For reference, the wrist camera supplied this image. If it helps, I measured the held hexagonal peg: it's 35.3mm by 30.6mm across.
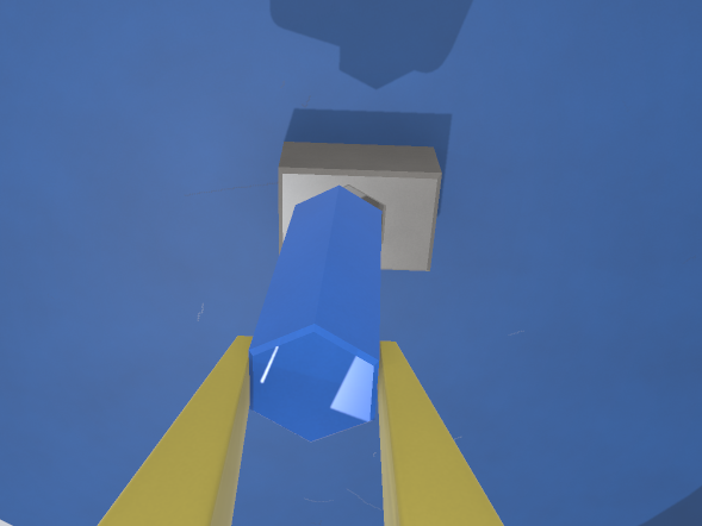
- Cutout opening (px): (346,223)
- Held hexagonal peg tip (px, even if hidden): (337,228)
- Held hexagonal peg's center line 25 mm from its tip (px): (332,263)
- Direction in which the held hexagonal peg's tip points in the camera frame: [0.08, -0.37, 0.92]
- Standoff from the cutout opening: 44.5 mm
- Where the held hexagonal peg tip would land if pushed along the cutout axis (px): (338,175)

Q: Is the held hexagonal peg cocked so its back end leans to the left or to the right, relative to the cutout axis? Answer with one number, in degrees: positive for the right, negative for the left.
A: -4

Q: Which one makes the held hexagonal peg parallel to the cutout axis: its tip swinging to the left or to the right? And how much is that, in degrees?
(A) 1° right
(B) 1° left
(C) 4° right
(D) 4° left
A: D

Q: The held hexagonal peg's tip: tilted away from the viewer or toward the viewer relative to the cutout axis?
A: Away

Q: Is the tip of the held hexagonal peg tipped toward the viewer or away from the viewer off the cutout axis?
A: Away

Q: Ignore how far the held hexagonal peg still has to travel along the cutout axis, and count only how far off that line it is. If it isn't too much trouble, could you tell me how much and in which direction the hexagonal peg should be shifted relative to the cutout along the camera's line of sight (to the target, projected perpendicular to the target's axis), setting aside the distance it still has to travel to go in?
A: 23.6 mm away from the camera

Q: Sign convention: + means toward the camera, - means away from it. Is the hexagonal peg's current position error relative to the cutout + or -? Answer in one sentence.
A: The error is +.
